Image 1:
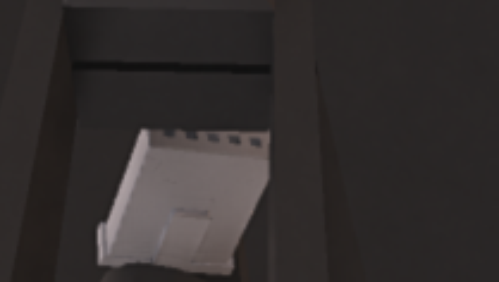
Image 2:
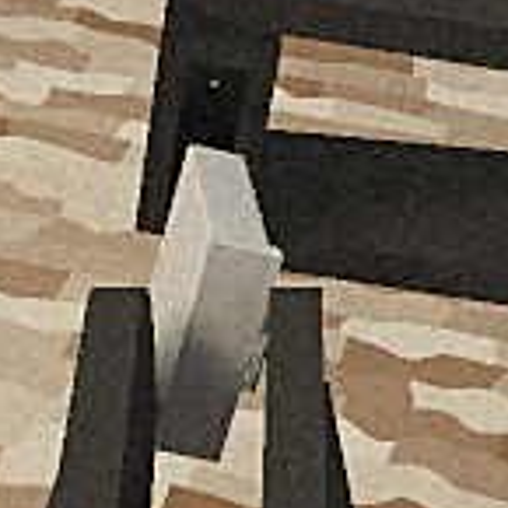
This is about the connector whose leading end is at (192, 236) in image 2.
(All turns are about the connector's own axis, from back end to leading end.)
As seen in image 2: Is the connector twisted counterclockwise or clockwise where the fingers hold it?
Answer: clockwise

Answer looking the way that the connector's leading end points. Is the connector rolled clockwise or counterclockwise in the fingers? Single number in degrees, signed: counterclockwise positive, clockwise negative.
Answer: -17

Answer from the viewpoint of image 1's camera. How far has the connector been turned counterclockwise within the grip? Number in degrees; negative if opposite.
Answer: 17

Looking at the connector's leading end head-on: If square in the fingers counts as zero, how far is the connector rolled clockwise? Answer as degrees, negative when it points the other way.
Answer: -17
